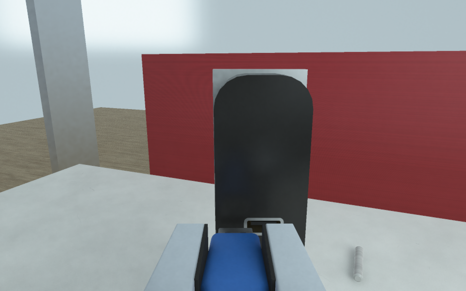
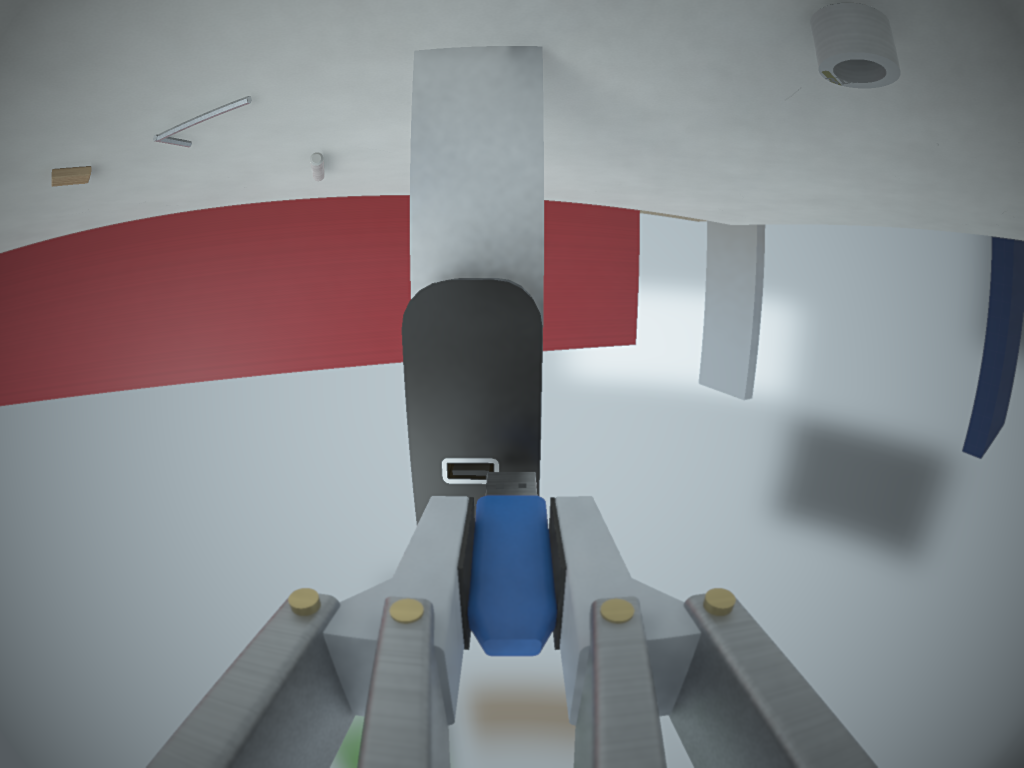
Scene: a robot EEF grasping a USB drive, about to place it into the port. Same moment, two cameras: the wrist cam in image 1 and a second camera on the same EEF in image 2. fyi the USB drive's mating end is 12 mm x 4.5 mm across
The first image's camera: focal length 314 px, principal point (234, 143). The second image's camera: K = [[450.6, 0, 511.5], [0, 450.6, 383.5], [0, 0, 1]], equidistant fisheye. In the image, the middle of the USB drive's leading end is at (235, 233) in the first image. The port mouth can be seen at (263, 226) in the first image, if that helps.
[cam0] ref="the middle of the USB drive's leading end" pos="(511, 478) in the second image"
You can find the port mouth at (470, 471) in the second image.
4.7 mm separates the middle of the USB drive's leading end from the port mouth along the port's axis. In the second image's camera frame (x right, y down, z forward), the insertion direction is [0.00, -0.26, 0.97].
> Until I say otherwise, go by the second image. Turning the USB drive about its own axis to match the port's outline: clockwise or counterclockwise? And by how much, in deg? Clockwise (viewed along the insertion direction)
0°

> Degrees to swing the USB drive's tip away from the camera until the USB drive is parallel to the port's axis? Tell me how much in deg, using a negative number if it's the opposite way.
+11

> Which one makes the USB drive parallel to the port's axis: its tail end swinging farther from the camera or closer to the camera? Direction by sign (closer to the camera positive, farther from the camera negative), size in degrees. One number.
+11

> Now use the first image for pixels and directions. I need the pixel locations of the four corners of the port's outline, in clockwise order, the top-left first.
(247, 220), (280, 220), (280, 232), (247, 232)

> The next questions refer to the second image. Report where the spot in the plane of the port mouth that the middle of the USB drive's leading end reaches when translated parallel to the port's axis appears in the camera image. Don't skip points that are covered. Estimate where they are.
(511, 470)

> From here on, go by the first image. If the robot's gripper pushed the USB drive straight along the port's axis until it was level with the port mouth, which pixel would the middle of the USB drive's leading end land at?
(235, 227)

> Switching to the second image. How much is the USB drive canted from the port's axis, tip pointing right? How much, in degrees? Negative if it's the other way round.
-2

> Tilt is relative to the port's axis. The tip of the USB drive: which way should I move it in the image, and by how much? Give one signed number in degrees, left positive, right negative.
-2°

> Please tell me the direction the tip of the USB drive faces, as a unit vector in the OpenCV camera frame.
[-0.01, -0.43, 0.90]

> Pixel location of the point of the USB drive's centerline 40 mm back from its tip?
(512, 609)

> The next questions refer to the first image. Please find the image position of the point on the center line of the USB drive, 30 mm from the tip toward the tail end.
(234, 274)

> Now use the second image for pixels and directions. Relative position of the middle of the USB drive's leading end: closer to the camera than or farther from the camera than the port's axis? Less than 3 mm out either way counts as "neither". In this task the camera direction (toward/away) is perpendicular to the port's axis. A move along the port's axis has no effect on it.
neither

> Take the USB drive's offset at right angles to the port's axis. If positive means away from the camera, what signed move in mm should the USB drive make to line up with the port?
+1 mm

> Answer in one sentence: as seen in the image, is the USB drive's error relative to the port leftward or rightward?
Its error is rightward.

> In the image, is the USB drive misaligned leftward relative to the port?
No

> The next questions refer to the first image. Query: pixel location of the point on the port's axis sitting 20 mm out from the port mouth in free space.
(269, 259)
